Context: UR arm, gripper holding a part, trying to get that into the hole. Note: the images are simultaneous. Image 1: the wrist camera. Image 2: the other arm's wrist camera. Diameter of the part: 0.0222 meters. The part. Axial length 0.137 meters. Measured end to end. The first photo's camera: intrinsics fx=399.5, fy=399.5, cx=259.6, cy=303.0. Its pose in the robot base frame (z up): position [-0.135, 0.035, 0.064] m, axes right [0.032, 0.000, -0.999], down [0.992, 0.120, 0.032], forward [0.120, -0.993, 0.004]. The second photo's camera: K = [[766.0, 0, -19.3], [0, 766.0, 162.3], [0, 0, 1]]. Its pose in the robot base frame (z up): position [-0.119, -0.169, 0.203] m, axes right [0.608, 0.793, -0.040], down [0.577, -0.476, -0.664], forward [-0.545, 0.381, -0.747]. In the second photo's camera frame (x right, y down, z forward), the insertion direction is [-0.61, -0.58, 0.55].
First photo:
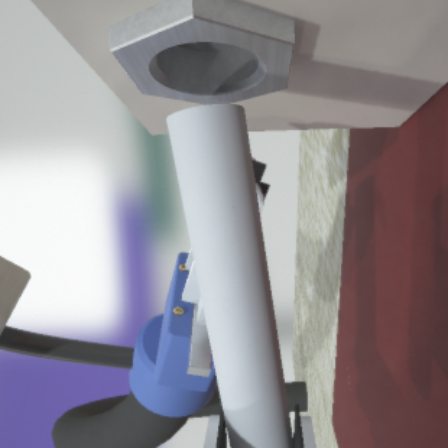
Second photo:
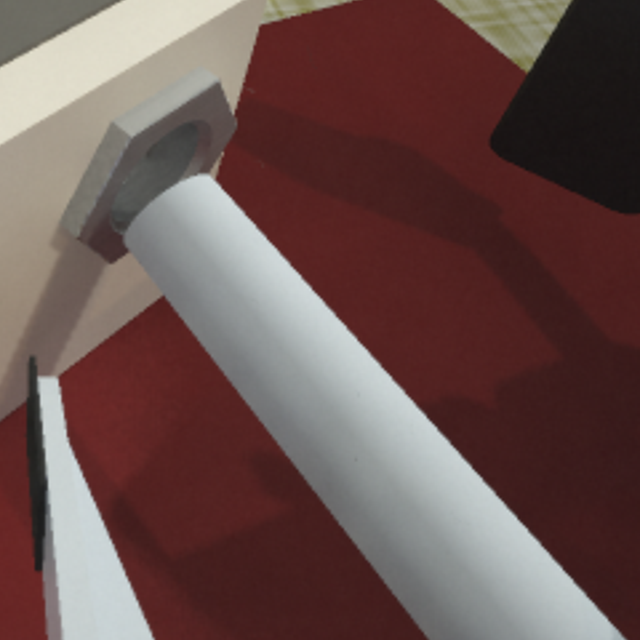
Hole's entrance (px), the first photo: x=208, y=72
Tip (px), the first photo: x=205, y=114
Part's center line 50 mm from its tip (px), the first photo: x=234, y=285
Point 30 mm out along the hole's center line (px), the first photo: x=213, y=189
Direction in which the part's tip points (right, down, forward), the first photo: [-0.15, -0.96, -0.25]
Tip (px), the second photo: x=168, y=212
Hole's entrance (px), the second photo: x=162, y=178
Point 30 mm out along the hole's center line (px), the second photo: x=276, y=269
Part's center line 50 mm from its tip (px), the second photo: x=348, y=428
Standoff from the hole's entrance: 8.1 mm
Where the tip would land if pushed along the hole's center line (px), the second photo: x=140, y=188
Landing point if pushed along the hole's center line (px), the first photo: x=204, y=84

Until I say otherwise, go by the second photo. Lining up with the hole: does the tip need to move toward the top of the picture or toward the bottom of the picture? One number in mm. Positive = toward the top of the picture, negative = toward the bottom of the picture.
4.6

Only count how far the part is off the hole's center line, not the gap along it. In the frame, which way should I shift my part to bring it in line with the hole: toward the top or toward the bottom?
top

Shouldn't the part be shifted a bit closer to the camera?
No

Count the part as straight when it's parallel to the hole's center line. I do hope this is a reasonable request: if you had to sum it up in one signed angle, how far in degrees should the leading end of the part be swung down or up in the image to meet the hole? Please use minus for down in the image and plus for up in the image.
-10.4°

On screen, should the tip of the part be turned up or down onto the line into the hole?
down
